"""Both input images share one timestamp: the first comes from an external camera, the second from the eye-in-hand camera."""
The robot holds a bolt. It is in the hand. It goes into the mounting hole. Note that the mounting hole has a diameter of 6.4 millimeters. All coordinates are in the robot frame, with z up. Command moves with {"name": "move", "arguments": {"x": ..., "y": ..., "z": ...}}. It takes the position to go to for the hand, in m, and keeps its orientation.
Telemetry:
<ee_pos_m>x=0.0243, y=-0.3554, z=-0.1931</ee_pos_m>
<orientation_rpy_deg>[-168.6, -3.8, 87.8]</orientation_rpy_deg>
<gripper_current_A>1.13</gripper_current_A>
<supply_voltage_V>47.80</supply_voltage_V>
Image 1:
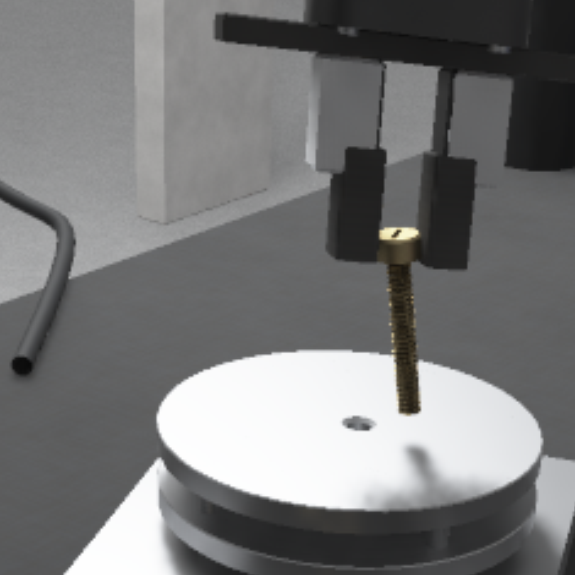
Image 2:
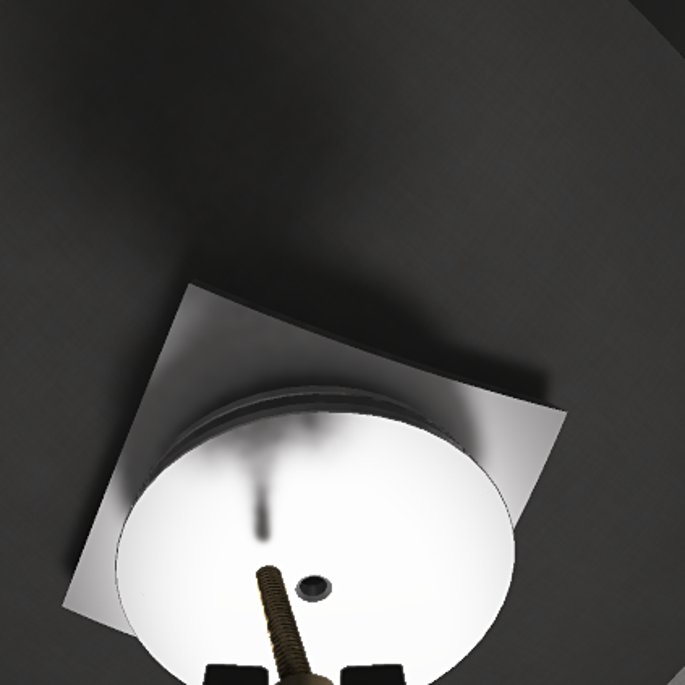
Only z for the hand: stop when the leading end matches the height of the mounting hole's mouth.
{"name": "move", "arguments": {"x": 0.0243, "y": -0.3554, "z": -0.2006}}
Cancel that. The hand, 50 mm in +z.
{"name": "move", "arguments": {"x": 0.0243, "y": -0.3554, "z": -0.1431}}
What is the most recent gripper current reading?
1.13 A
